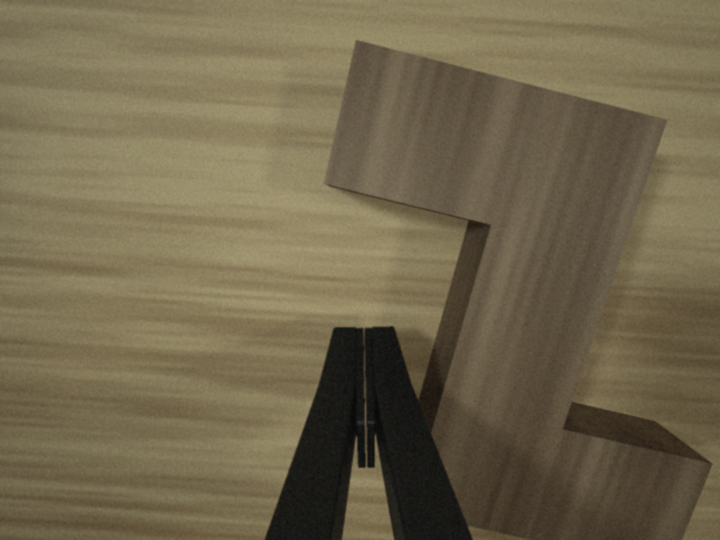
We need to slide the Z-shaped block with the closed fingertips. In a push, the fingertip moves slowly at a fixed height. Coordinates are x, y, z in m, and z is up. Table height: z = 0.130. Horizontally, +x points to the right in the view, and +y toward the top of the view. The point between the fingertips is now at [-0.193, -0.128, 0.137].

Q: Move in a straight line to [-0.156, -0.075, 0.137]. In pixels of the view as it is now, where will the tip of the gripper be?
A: [541, 107]

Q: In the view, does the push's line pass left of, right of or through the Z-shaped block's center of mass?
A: Left of it

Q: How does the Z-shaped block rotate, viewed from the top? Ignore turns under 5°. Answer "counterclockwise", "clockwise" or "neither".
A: clockwise

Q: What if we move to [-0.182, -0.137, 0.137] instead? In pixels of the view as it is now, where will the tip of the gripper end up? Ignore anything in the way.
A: [407, 388]

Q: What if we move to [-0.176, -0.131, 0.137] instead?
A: [437, 360]

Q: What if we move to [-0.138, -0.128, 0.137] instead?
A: [602, 351]

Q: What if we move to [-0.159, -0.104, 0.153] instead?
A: [547, 253]
